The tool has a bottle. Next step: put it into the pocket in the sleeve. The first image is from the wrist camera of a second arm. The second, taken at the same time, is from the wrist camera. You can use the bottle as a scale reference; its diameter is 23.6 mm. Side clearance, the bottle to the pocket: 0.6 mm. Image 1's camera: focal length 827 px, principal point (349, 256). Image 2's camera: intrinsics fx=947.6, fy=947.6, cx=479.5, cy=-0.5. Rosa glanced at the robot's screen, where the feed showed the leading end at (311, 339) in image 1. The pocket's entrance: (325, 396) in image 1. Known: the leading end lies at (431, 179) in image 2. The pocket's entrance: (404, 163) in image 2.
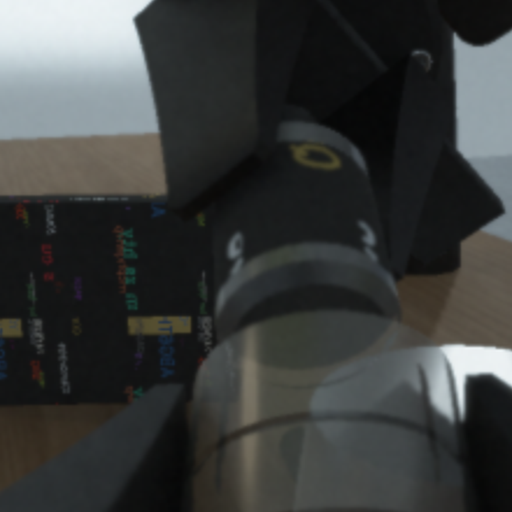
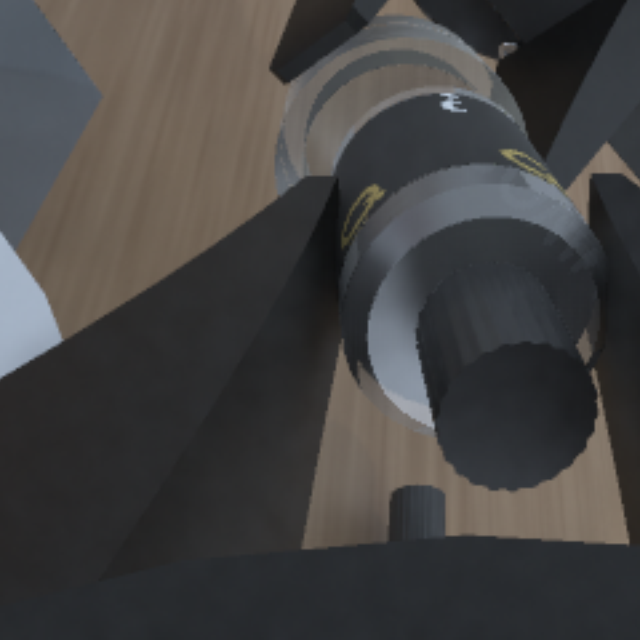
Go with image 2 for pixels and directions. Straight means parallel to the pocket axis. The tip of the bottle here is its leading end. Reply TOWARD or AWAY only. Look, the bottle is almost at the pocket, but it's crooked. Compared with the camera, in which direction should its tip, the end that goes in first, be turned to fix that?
AWAY
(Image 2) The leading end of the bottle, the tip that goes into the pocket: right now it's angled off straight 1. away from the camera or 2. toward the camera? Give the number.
2
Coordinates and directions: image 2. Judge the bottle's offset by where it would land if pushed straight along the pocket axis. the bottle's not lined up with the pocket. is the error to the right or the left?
to the right
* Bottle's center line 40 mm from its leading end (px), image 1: (285, 151)
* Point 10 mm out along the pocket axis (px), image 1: (323, 332)
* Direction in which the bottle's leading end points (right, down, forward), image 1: [0.13, 0.68, -0.72]
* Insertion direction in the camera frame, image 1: [0.05, 0.71, -0.70]
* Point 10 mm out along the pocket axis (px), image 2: (411, 188)
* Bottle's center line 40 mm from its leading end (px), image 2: (504, 378)
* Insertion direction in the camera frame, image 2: [-0.16, -0.11, 0.98]
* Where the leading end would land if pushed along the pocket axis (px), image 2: (425, 162)
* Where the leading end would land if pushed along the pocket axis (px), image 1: (312, 387)
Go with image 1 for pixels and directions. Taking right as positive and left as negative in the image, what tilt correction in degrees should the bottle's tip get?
-5.1°
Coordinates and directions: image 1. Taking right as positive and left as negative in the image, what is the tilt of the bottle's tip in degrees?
5.1°
